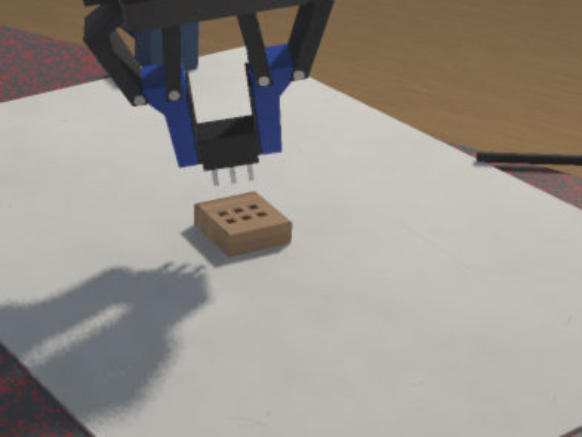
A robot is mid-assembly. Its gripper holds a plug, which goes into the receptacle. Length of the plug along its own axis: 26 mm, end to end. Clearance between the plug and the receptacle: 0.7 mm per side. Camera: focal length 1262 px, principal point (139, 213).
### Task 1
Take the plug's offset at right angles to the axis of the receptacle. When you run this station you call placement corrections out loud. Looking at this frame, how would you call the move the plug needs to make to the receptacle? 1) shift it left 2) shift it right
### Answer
2
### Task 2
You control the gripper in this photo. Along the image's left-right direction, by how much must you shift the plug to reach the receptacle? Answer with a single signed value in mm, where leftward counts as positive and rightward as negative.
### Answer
-4.8 mm
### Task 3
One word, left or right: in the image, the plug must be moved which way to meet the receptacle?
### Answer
right
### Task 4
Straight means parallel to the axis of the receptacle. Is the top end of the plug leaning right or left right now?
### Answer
Left
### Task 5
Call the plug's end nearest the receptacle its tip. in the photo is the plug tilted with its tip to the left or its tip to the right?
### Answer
right
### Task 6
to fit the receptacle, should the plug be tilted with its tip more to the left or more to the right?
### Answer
left
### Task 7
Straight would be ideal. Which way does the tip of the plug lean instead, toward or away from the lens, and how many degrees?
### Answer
Away from the lens, 6°
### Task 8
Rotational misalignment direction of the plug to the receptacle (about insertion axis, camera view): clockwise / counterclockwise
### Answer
clockwise
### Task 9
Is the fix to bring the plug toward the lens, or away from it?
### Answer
Away from the lens, 4.2 mm.
